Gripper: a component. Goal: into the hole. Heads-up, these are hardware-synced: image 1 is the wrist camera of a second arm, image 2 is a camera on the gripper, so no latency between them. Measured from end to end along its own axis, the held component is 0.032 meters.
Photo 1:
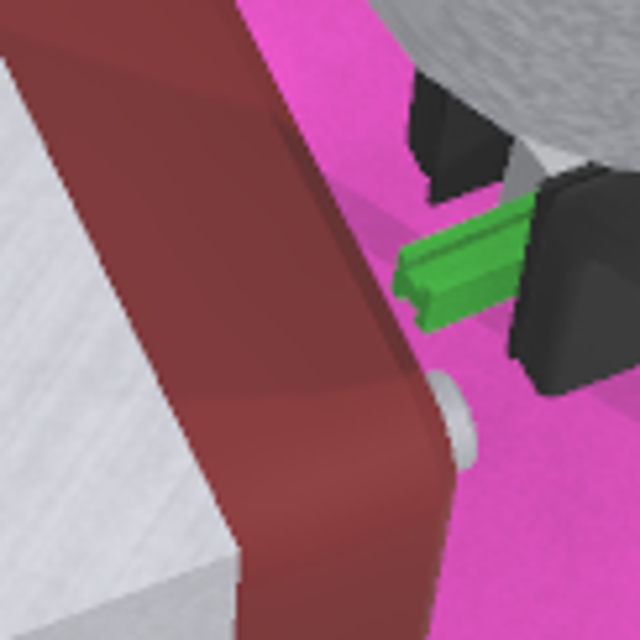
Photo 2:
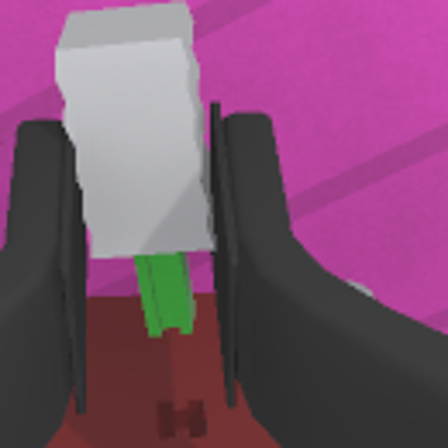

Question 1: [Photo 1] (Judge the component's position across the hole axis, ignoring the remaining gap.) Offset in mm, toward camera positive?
-4.3 mm

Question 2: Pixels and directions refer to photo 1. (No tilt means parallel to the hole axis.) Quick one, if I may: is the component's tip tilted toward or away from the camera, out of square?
Toward

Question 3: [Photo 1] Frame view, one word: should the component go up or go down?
up
